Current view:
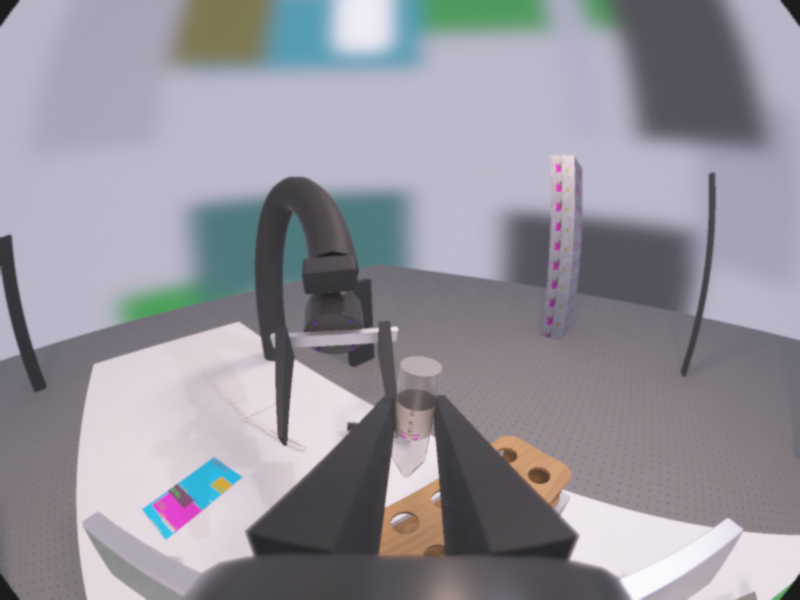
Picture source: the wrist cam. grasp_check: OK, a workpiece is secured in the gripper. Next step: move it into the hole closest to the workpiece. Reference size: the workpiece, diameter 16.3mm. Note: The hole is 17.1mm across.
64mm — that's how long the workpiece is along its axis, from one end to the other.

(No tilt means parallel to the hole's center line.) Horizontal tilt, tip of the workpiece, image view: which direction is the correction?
Right
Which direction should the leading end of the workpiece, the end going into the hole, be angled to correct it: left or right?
right
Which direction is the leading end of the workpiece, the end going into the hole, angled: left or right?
left
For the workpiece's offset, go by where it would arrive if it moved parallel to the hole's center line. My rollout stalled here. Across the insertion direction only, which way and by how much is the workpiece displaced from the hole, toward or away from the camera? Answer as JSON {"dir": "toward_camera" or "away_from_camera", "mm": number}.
{"dir": "away_from_camera", "mm": 1.5}
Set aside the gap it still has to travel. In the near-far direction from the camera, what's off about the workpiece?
It's too far from the camera.
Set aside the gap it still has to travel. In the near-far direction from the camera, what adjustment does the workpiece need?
Move it nearer the camera.
